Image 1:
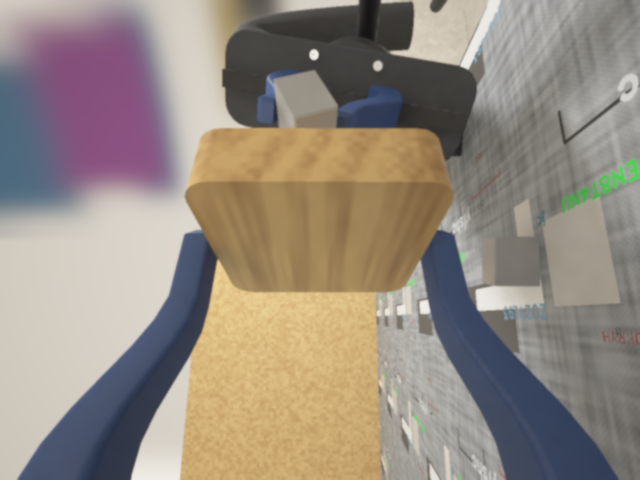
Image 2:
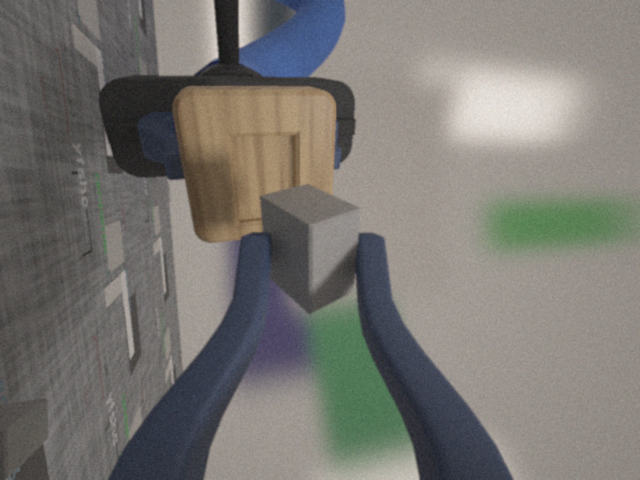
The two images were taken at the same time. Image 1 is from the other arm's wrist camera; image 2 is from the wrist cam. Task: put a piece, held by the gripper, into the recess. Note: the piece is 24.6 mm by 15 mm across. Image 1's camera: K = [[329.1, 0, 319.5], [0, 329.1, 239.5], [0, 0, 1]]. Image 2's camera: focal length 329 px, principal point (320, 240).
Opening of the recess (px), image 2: (267, 181)
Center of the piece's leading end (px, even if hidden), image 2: (285, 229)
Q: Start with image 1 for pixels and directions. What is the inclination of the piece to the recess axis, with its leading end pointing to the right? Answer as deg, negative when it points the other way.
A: 22
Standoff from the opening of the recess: 31 mm
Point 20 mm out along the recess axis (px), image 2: (277, 202)
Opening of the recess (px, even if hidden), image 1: (316, 209)
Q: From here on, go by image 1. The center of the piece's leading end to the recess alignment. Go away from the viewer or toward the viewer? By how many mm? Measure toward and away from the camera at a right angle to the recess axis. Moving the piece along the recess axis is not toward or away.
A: Toward, 4 mm
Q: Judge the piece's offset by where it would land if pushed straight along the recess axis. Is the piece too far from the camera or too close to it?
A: Too far from the camera, by 4 mm.
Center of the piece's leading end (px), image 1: (316, 142)
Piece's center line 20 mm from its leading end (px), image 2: (330, 260)
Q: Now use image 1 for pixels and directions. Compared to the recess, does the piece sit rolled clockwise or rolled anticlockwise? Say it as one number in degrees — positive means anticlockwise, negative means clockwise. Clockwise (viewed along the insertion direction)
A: 1
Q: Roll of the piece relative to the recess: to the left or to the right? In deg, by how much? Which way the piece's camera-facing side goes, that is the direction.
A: Right, 1°
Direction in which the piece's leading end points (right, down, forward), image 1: [0.37, 0.80, -0.48]
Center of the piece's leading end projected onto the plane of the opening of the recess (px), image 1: (315, 216)
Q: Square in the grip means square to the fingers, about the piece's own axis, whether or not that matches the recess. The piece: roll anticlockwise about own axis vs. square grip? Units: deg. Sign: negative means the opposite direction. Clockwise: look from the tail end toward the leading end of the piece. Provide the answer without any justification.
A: 0
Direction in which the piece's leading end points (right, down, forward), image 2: [-0.62, -0.39, 0.68]
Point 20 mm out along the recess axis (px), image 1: (316, 158)
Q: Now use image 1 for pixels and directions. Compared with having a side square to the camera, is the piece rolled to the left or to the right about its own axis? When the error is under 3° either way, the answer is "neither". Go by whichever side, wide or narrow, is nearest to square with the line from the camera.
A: Right
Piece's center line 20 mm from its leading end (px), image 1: (297, 107)
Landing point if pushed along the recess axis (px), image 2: (268, 191)
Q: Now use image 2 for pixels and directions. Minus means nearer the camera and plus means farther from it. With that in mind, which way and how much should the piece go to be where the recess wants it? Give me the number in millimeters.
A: -4 mm
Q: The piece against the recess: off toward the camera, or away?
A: away
